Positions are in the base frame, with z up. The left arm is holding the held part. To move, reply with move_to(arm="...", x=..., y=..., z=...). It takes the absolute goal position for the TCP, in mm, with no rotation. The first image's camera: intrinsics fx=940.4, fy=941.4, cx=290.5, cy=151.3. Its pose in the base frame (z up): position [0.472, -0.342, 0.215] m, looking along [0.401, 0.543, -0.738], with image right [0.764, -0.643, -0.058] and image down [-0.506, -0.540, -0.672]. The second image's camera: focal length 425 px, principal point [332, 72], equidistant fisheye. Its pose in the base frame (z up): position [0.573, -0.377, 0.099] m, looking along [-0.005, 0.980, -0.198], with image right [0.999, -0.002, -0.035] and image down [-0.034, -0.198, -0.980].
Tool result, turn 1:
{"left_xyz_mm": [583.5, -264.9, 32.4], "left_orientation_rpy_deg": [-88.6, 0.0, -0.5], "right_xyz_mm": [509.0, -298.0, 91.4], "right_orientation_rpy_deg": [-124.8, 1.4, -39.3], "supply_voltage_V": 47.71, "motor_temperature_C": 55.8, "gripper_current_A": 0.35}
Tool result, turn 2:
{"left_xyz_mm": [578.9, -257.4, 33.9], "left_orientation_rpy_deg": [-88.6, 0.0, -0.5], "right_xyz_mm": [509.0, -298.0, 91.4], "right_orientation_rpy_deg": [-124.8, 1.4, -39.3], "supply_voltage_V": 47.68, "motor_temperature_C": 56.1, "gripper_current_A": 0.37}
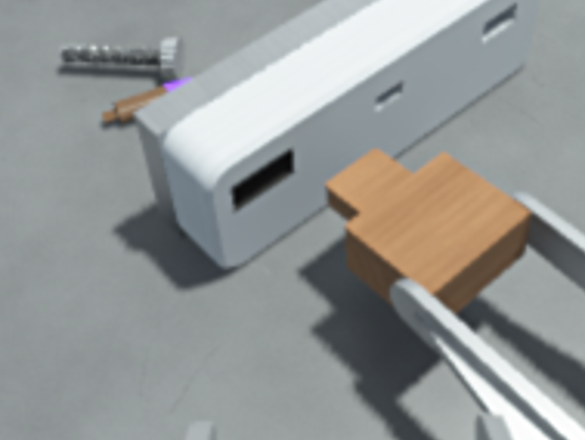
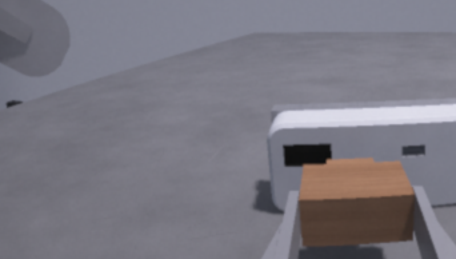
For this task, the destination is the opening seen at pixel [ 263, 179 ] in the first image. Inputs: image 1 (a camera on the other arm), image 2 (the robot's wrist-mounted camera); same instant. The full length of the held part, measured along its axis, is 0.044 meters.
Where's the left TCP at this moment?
[578.9, -257.4, 33.9]
